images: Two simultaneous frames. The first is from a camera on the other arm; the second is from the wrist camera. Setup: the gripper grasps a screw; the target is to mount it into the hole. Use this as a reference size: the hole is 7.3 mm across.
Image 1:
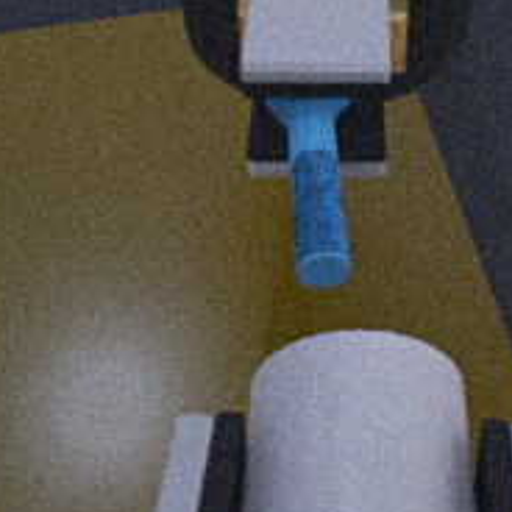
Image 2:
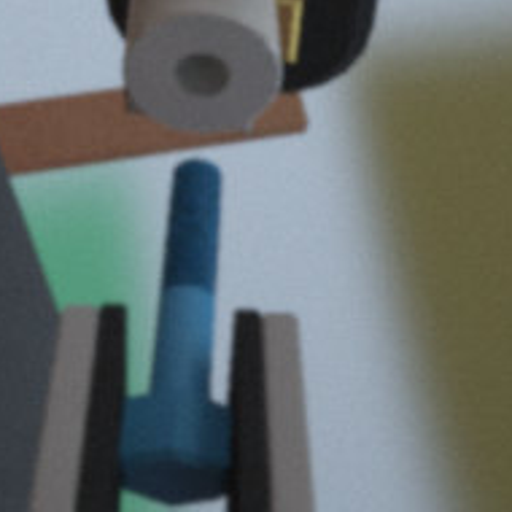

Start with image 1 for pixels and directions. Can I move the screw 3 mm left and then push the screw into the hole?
Not yet. That move goes the wrong way. Tilt the screw's tail end 6° right and 3° to the near side, pivoting on its tip. Shift the screw 3 mm right. Then slide it straight in.
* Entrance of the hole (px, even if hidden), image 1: (357, 386)
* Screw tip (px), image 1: (324, 272)
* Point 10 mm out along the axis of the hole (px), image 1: (356, 293)
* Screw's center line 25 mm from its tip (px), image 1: (309, 111)
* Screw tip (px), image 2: (197, 173)
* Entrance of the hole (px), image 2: (201, 75)
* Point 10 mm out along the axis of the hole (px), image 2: (200, 133)
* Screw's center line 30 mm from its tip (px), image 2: (174, 460)
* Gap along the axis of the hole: 13 mm
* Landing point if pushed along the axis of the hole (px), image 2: (199, 96)
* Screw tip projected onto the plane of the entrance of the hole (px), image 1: (321, 387)
